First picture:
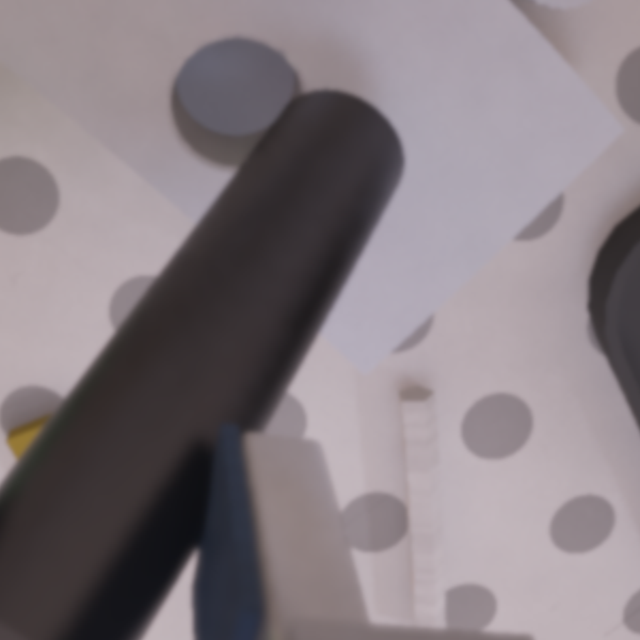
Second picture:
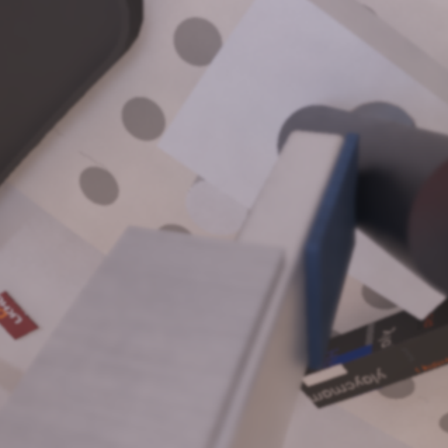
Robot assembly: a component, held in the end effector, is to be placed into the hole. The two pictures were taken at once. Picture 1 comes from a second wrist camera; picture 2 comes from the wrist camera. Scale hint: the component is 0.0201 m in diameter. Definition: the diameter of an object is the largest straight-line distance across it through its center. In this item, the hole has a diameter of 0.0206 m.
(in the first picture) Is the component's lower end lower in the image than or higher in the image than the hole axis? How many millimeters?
Lower, 3.5 mm

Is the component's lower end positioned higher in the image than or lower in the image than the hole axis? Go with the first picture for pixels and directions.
Lower

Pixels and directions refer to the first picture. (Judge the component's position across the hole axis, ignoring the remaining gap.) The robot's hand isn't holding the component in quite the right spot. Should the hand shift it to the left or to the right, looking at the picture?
It should shift it to the left.

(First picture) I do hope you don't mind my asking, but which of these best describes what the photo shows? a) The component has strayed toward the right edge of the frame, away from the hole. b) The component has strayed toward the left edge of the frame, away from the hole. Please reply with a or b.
a

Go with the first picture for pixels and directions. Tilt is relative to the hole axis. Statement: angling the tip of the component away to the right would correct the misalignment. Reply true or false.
false

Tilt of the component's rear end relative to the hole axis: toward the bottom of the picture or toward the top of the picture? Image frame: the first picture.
Down
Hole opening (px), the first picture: (237,104)
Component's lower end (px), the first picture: (338,150)
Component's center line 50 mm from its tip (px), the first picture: (196,371)
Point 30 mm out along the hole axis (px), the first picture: (242,151)
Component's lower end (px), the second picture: (316,144)
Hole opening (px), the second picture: (378,139)
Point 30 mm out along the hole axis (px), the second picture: (369,198)
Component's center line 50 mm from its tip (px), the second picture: (378,175)
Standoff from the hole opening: 10.7 mm
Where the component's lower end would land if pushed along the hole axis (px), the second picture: (322,126)
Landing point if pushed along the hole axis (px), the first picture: (331,134)
